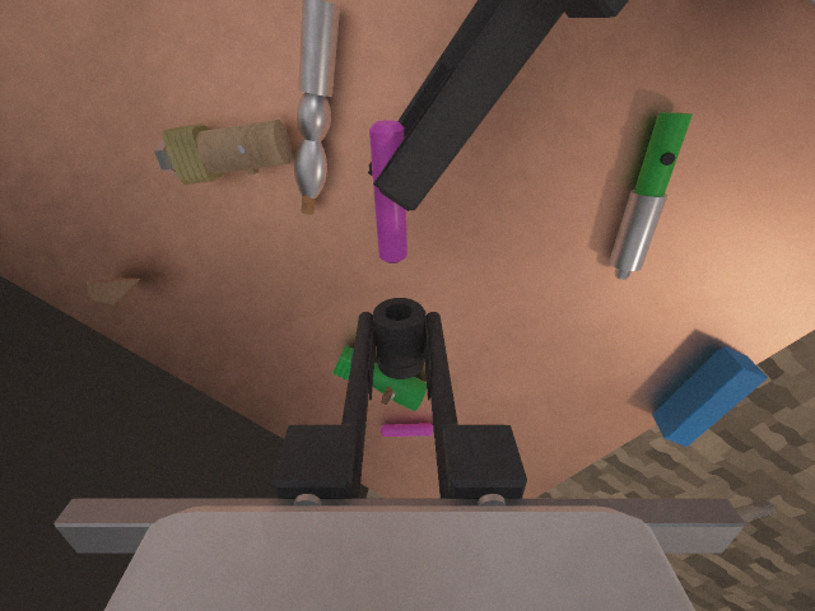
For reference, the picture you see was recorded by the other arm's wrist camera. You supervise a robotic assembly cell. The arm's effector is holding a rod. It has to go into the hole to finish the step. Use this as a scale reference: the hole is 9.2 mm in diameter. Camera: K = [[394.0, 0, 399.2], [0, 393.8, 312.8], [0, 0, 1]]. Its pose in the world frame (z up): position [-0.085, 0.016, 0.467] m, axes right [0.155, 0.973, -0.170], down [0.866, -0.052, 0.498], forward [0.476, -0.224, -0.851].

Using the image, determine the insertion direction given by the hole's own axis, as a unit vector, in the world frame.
[0.98, -0.14, -0.13]
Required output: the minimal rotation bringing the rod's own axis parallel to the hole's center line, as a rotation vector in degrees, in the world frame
[0, 0, 0]
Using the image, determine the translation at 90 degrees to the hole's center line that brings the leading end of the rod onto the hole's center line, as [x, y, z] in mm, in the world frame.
[0.8, 1.6, 4.1]
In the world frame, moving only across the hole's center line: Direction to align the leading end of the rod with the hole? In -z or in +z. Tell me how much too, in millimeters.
+z, 4.1 mm
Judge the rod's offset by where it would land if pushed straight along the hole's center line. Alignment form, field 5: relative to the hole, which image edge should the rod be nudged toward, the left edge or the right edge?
Right edge
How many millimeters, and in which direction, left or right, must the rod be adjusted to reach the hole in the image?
0.9 mm, right
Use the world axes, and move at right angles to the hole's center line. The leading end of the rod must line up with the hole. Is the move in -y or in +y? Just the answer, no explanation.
+y
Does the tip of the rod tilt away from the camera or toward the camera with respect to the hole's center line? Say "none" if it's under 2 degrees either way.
none
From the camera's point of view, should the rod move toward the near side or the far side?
Toward the near side.
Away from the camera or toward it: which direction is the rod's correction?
Toward the camera.
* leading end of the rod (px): [393, 258]
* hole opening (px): [398, 311]
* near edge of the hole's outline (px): [399, 320]
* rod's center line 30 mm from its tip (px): [388, 159]
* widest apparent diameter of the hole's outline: 28 px
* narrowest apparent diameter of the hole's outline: 17 px
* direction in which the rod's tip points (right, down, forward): [0.04, 0.79, 0.61]
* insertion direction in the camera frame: [0.04, 0.79, 0.61]
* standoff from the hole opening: 17.6 mm
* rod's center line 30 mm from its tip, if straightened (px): [388, 159]
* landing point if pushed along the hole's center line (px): [395, 304]
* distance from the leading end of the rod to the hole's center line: 4.5 mm
